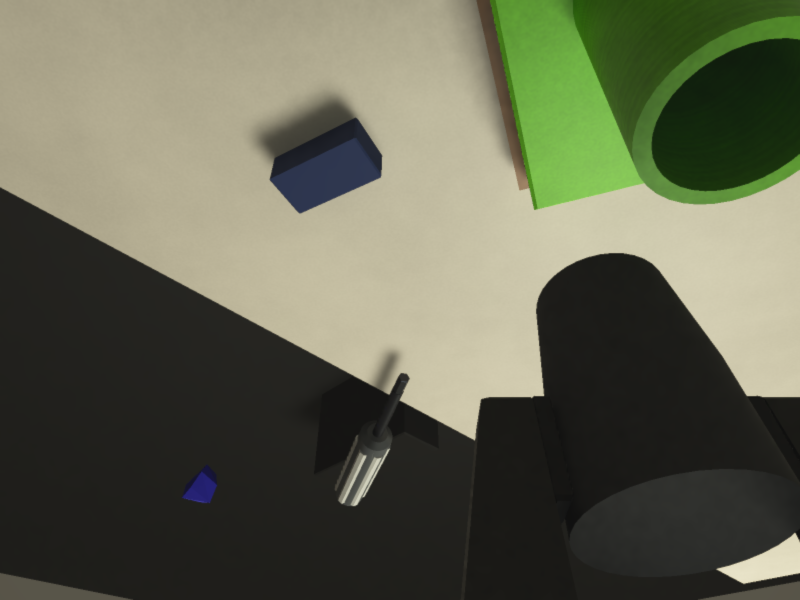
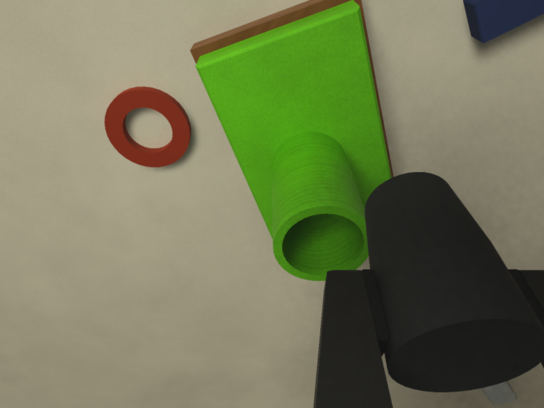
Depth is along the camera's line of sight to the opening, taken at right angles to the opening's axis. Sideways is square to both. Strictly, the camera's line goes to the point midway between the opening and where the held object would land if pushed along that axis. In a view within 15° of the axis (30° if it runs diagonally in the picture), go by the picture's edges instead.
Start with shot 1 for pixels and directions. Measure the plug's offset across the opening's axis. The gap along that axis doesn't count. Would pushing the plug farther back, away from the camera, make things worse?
Yes
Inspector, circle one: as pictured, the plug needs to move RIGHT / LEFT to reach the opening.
Right
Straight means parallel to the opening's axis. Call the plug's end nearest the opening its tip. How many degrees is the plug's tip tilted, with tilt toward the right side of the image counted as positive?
-4.1°
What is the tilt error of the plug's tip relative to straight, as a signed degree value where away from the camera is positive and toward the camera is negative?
+5.4°
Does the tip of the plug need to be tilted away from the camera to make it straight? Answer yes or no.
no
